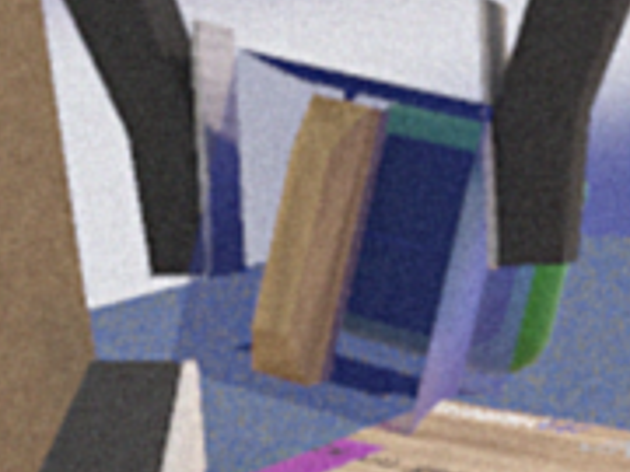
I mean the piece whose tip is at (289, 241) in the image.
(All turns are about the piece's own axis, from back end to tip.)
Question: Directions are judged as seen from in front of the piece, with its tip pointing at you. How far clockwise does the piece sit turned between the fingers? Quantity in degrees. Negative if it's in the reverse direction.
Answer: 16
